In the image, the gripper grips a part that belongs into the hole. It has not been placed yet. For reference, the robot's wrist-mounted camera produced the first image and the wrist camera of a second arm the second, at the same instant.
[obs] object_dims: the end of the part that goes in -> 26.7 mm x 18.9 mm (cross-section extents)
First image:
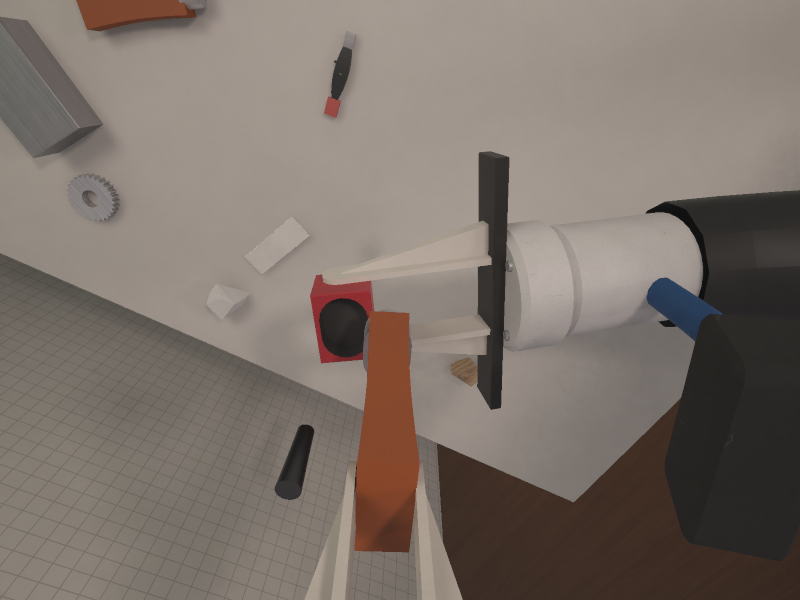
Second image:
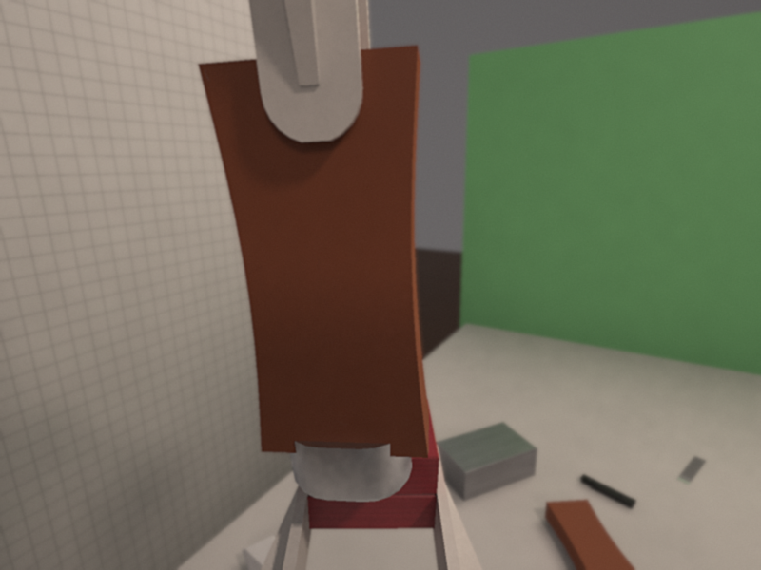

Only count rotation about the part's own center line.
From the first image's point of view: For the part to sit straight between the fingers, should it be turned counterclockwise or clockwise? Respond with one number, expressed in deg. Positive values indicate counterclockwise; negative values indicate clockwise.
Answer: 3
